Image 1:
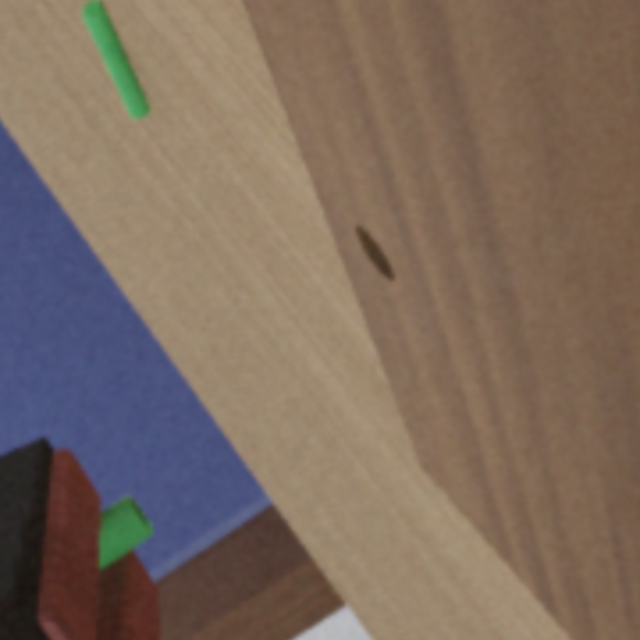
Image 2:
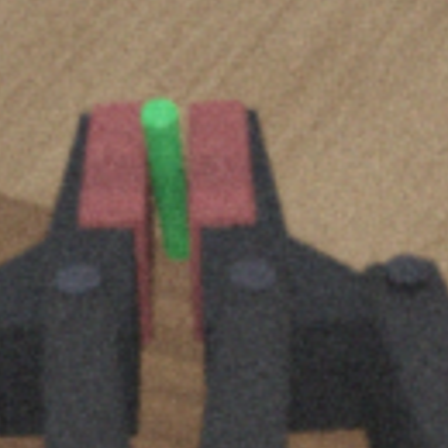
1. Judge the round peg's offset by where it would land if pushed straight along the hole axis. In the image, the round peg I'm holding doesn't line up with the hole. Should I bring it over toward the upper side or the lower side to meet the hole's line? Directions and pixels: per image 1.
upper

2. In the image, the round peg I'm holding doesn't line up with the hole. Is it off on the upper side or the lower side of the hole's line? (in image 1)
lower

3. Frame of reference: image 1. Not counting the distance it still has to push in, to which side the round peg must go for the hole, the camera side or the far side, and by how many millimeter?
To the far side, 4.1 mm.
